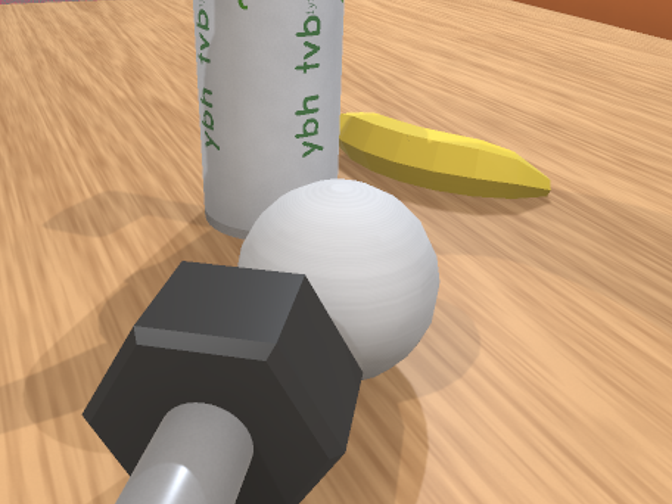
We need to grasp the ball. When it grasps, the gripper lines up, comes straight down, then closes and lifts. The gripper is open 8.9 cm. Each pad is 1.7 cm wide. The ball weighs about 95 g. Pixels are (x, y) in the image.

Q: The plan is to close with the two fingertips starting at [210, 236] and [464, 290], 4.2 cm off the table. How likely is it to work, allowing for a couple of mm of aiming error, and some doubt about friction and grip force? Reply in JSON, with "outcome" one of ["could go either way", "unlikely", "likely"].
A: {"outcome": "likely"}
